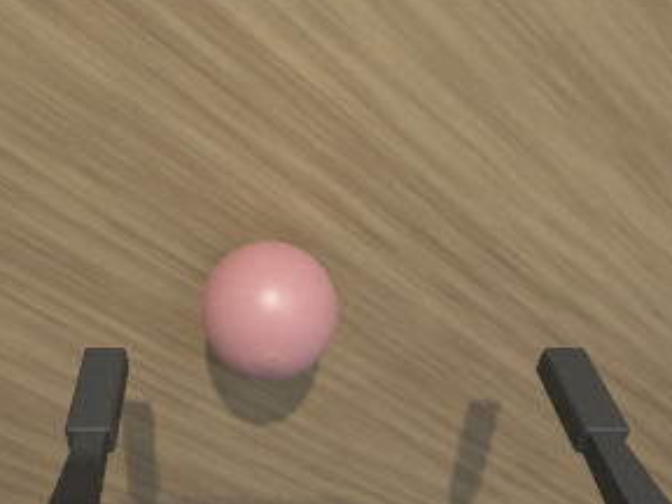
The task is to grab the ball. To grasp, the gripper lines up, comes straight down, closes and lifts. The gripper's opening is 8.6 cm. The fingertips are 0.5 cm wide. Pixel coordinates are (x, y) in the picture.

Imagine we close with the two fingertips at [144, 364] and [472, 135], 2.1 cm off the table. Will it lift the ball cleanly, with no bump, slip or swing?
No.
